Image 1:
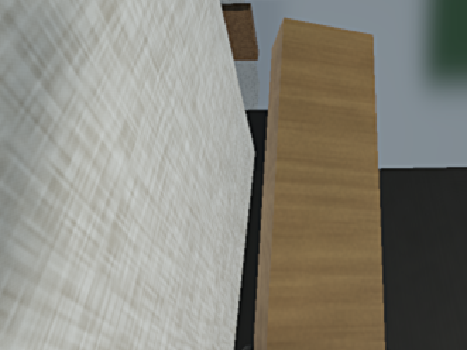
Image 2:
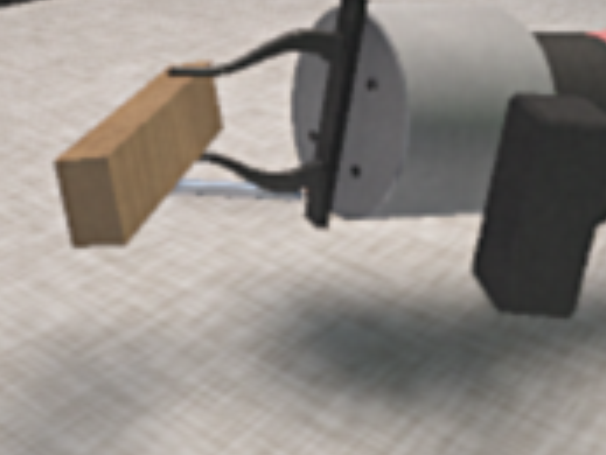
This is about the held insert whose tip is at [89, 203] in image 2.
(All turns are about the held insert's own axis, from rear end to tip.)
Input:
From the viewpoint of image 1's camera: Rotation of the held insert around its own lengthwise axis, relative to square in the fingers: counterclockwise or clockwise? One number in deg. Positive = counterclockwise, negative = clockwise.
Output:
-18
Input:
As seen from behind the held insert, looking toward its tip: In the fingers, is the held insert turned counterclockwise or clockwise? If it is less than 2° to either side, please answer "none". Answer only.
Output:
clockwise
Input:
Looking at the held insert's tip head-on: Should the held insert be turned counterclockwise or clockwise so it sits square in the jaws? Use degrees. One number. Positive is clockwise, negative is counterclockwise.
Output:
18
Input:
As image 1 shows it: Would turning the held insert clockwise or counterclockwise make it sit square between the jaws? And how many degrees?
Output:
counterclockwise, 18°
